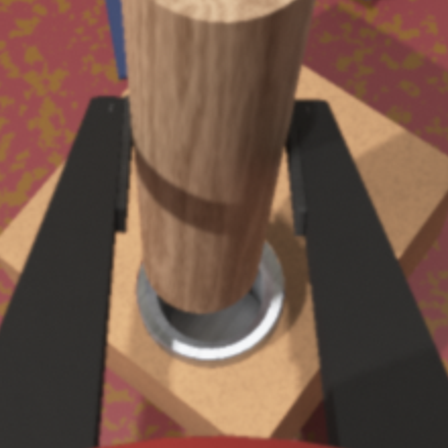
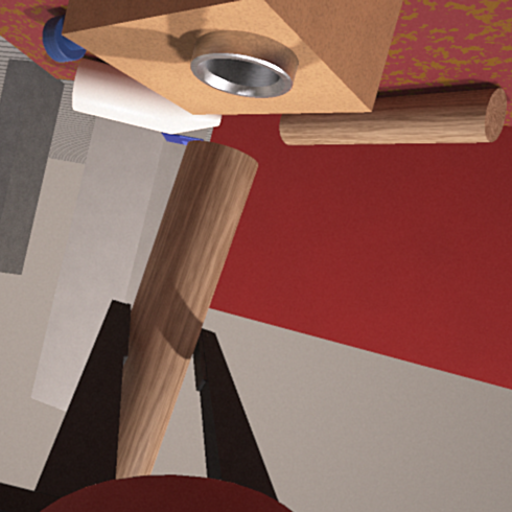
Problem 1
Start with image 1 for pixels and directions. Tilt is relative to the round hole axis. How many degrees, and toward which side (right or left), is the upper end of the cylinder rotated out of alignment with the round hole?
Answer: 5° to the right

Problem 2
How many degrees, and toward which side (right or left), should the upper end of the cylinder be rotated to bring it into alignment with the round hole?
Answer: 5° to the left

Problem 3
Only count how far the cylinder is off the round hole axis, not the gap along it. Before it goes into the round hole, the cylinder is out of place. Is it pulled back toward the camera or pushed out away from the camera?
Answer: Pulled back

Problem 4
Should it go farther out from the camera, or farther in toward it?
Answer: Farther out from the camera, 1 mm.

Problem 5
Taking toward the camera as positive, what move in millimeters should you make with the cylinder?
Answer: -1 mm
